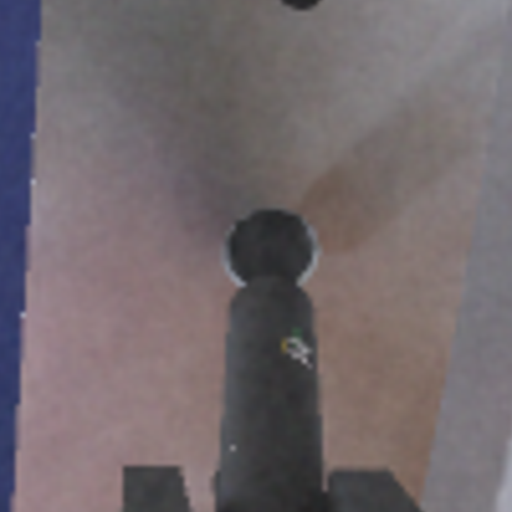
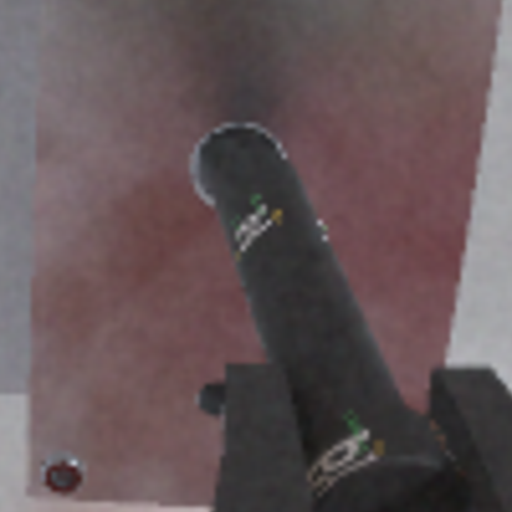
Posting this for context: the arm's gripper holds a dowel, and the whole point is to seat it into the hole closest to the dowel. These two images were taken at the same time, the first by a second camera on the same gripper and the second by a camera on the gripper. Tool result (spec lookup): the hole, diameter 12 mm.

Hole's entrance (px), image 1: (271, 252)
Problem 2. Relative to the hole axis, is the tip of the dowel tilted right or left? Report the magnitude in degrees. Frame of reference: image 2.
Left, 7 degrees
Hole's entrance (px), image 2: (239, 168)
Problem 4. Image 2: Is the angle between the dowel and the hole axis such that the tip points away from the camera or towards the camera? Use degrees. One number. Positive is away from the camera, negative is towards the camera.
-1
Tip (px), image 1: (271, 315)
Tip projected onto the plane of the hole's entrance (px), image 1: (259, 274)
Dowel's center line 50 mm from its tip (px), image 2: (338, 394)
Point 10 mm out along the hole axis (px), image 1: (280, 281)
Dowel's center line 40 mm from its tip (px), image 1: (271, 471)
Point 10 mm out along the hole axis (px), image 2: (242, 199)
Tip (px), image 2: (254, 186)
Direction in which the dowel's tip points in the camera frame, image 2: [-0.08, -0.45, 0.89]
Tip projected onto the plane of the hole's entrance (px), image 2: (250, 146)
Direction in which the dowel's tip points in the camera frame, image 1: [0.16, -0.44, 0.89]
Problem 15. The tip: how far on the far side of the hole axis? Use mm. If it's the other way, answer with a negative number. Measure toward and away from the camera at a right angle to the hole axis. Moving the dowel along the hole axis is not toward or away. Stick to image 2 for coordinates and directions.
-3.1
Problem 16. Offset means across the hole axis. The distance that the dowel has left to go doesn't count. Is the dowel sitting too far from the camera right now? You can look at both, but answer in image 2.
No
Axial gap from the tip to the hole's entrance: 13.3 mm
